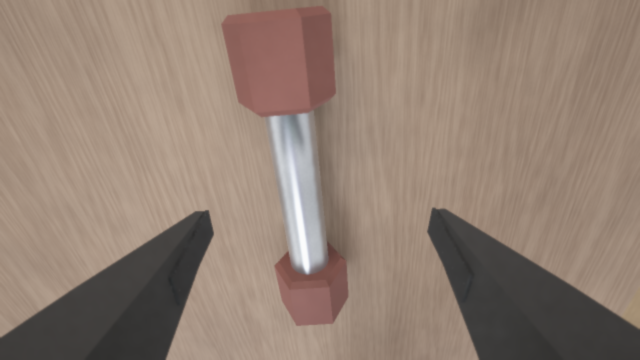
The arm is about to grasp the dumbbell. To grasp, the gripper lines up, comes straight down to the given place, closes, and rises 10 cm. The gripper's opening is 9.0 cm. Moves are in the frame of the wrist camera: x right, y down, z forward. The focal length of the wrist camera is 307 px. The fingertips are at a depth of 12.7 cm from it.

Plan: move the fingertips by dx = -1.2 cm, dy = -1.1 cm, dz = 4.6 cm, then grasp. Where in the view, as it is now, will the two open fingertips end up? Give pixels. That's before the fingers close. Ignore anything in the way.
[219, 190] and [379, 189]

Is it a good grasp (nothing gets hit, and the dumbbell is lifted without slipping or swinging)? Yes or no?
Yes
